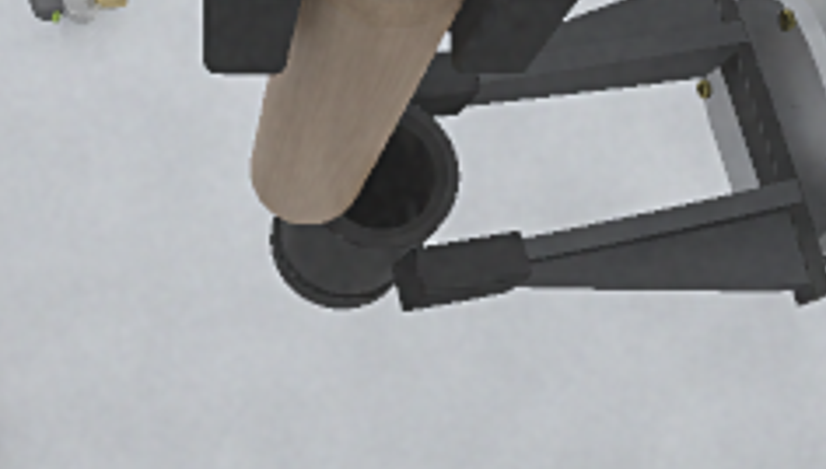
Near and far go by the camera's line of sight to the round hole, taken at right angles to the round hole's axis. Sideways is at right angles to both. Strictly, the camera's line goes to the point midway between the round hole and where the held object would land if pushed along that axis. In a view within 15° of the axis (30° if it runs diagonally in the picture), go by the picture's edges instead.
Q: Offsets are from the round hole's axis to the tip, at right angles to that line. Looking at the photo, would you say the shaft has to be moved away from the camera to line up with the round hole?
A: Yes

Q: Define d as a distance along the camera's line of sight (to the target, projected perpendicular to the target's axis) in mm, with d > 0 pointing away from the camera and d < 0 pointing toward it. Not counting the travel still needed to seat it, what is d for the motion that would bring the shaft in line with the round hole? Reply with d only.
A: 8.8

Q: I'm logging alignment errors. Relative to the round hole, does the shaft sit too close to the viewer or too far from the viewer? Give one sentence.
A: It sits too close to the viewer.

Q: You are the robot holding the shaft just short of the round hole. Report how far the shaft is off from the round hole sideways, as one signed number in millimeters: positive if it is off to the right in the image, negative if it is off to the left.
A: -12.7 mm
